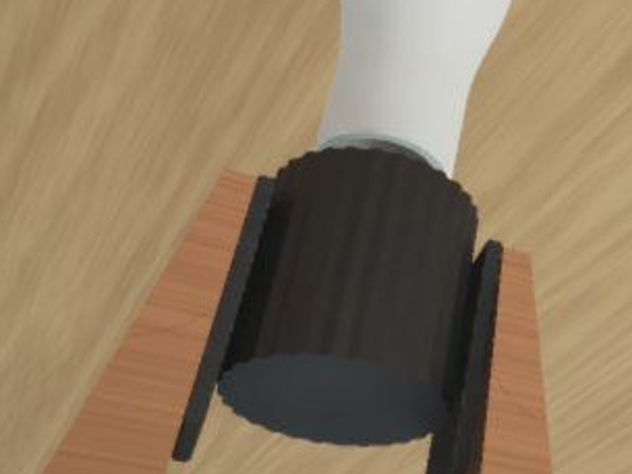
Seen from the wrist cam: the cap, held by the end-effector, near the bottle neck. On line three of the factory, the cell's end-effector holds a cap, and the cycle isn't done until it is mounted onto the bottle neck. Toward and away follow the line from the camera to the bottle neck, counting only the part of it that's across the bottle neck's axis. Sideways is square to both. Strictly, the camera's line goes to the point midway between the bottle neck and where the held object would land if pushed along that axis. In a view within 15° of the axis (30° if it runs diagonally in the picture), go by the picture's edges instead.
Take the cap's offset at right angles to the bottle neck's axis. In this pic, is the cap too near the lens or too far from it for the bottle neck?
Too near
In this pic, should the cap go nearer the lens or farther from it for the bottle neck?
Farther
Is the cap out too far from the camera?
No
